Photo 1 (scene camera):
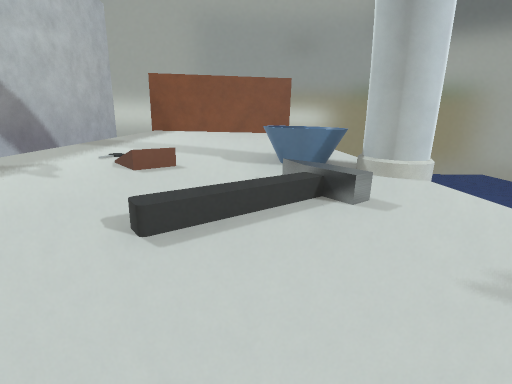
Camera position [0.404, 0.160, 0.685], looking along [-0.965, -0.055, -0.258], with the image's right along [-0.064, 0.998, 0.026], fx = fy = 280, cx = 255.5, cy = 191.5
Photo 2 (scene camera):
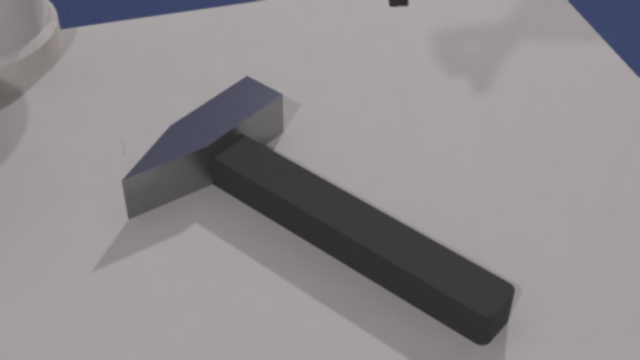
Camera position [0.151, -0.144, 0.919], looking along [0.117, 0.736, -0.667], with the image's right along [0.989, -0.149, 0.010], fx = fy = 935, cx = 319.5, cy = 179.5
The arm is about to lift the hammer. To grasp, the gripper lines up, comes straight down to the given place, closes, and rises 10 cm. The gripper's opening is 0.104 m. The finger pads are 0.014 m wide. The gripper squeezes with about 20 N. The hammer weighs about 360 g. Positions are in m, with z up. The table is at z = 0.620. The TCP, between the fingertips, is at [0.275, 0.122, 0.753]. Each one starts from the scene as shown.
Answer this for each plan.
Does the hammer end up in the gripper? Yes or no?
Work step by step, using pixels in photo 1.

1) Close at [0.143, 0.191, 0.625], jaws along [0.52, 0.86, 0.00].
Open fingertips: [259, 176] and [360, 193]
Their height above the table: 0.005 m
Way in: a finger hits the hammer at [365, 170].
Answer: No

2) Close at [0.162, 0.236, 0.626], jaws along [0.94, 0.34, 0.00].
Open fingertips: [328, 177] and [405, 207]
Their height above the table: 0.006 m
Way in: clear.
The fingers overlap it by 0.018 m from their tips.
They meet a corner or a slope.
That's too steep for friction to hold.
Answer: No
